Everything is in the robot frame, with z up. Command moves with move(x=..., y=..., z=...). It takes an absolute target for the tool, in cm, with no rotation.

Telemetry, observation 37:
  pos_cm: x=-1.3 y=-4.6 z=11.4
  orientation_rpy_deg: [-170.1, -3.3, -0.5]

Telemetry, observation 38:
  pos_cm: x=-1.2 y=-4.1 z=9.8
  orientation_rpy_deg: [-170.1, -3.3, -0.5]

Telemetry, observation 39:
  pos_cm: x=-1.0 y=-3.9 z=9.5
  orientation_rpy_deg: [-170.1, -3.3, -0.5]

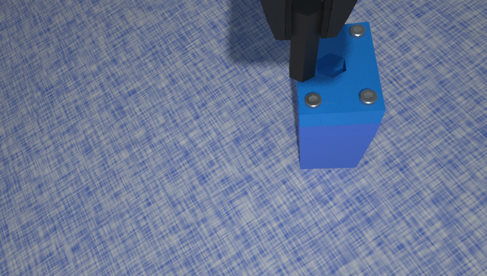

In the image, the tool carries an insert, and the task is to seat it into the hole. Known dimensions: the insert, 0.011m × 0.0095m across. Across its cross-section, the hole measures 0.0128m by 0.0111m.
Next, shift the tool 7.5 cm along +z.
move(x=-1.0, y=-3.9, z=17.0)
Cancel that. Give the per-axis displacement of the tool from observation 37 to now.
x=0.3 y=0.7 z=-1.9
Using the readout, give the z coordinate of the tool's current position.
9.5
